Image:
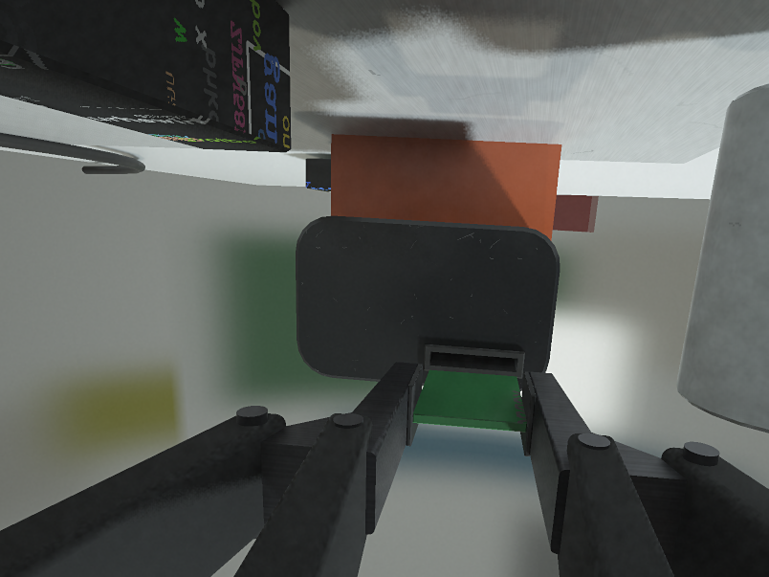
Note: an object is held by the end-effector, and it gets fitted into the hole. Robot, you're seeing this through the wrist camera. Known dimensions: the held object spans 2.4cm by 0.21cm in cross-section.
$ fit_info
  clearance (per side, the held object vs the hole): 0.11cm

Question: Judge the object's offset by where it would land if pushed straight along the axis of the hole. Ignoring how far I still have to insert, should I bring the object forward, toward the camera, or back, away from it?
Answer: I should bring it forward.

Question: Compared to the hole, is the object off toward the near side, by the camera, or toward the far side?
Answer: Toward the far side, 0.9 mm.
